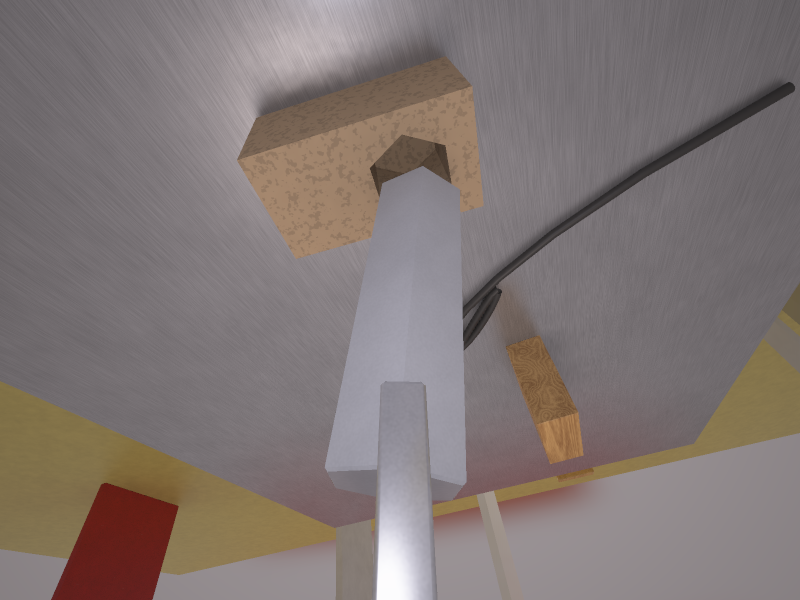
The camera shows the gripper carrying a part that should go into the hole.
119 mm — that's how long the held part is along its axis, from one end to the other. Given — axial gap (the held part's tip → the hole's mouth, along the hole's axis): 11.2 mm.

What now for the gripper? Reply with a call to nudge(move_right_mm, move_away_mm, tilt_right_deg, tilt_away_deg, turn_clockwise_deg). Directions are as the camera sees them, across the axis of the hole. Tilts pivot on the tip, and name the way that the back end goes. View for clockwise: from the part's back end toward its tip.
nudge(0.3, -7.8, 13, -3, -16)
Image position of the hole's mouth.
x=412, y=177
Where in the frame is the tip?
x=419, y=203
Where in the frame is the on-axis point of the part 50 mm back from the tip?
x=412, y=285
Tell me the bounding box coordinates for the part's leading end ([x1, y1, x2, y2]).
[384, 168, 456, 233]
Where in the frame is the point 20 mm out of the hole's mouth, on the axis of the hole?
x=418, y=198
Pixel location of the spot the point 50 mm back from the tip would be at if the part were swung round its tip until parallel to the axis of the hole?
x=440, y=274
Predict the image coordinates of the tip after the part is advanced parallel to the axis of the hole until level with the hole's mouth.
x=415, y=191
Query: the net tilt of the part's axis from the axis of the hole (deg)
13 degrees
